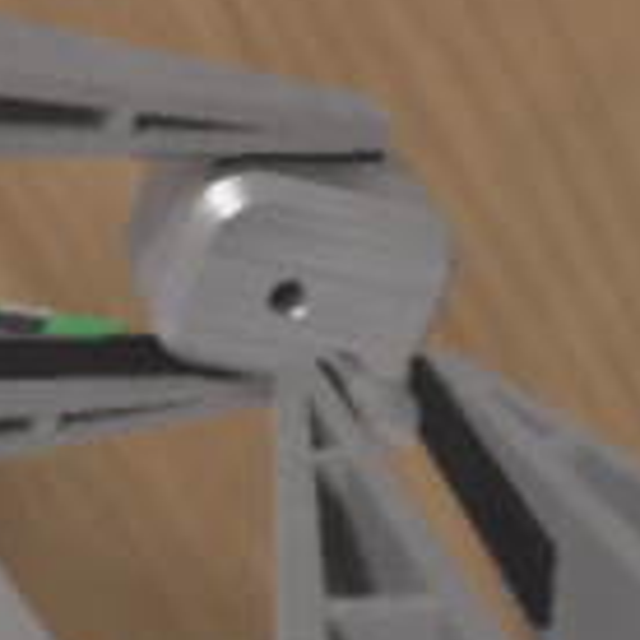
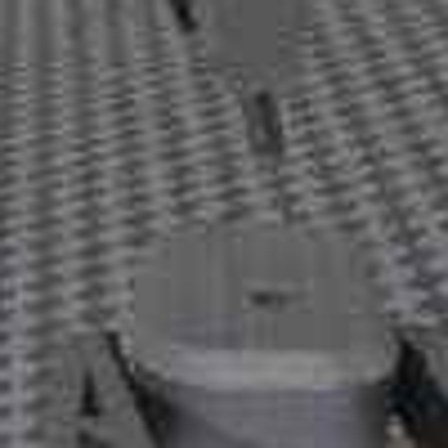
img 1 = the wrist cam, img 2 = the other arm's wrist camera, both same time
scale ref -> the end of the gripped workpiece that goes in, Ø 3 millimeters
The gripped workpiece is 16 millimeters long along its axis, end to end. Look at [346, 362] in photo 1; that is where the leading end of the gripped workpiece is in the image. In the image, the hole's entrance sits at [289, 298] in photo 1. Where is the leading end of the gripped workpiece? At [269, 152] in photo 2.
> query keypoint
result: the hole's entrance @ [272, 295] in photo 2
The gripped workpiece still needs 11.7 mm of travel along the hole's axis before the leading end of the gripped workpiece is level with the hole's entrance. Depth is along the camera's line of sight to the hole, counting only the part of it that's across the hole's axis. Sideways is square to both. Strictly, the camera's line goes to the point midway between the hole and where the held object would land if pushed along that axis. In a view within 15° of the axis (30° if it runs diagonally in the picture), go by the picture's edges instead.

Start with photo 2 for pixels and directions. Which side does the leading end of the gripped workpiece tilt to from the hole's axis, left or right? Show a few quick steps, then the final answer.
Leading end at [269, 152]
10 mm back along its center line: [247, 48]
If it were straight, that would be at [273, 34]
The difference has a component of 25.2 px left
At about 12.81 px/mm, that's 25.2 / 12.81 = 2.0 mm
Its back end leans asin(2.0 / 10) = 12° that way, so its leading end points right
Answer: Right
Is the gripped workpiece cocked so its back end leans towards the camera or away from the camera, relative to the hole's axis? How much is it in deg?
14° towards
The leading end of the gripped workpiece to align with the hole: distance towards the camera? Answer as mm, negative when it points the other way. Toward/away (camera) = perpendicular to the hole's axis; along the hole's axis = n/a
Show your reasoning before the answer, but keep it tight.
Photo 2: leading end at [269, 152], hole at [272, 295]
Photo 1: leading end at [346, 362], hole at [289, 298]
Let g be the gap along the axis, d the offset away from photo 2's camera, and s the offset to the right in photo 2
s ≈ -0.8 mm
In photo 2 it looks 11.4 mm out along the axis: 0.9 g + 0.43 d = 11.4
In photo 1 it looks 1.8 mm across the axis (right is positive): 0.64 d - 0.77 s = 1.8
Solving: g = 11.8 mm, d = 1.8 mm
Answer: 1.8
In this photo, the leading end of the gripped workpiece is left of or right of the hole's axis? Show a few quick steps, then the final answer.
Leading end at [269, 152], hole at [272, 295]
Gap along the axis ≈ 11.7 mm
Pushed straight in, it lands at [263, 285]
Its miss has a component of 9.3 px left
Scale that way ≈ 12.15 px/mm
Offset = 9.3 / 12.15 = 0.8 mm
Answer: Left
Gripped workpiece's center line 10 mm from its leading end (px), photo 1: [365, 396]
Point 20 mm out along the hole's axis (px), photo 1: [352, 415]
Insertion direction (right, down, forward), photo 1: [-0.17, -0.43, 0.89]
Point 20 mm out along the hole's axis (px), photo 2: [282, 62]
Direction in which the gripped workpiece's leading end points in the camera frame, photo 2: [0.26, 0.82, 0.51]
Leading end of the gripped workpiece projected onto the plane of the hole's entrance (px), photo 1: [309, 296]
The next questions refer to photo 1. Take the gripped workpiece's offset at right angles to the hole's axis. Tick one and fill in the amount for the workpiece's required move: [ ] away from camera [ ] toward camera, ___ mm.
Toward camera, 1.0 mm
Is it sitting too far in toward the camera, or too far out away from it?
Too far out away from it
